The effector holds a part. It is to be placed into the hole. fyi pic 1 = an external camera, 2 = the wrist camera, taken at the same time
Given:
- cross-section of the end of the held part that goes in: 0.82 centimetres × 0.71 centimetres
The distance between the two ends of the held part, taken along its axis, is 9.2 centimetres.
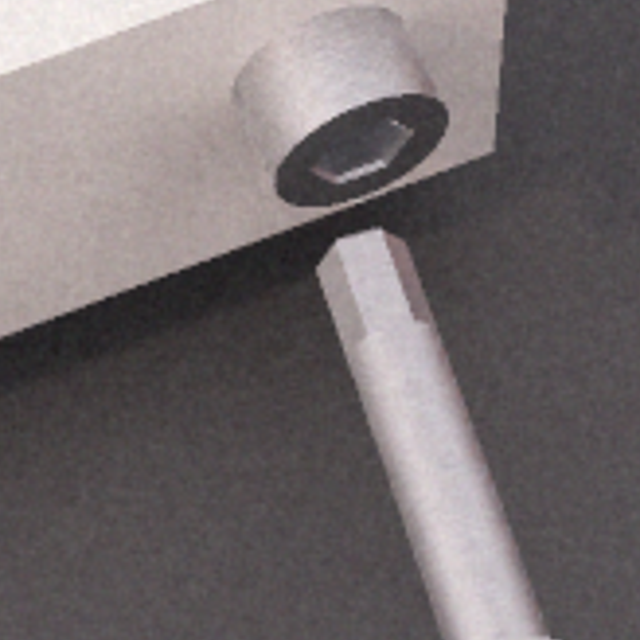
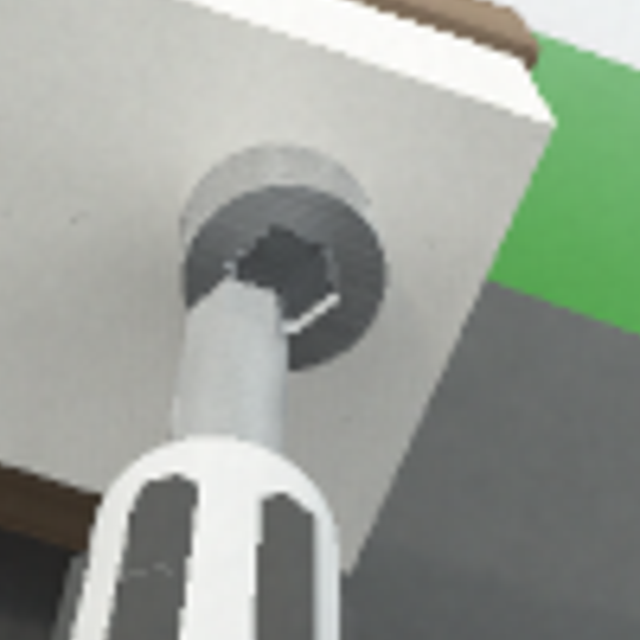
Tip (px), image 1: (359, 250)
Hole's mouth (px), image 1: (362, 151)
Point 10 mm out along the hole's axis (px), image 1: (408, 245)
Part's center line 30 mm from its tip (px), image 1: (468, 558)
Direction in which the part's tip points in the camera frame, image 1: [-0.26, -0.74, 0.62]
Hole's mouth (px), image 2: (284, 280)
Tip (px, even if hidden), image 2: (238, 323)
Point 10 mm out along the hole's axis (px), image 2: (292, 330)
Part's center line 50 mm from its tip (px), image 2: (208, 606)
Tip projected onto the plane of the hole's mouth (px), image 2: (234, 283)
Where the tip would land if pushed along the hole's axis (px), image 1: (323, 175)

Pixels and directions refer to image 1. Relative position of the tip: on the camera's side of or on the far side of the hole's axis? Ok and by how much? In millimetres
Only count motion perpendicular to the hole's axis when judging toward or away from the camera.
Far side, 0.9 mm

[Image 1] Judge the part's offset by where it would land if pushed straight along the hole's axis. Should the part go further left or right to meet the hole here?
right

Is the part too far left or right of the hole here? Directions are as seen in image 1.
left

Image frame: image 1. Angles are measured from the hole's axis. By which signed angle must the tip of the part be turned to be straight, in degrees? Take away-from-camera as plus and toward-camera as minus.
-4.3°

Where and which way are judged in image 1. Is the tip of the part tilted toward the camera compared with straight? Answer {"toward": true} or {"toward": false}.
{"toward": false}

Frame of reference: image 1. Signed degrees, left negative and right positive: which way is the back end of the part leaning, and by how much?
-5.4°

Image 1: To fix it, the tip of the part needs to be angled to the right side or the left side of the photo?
It needs to be angled to the left side.
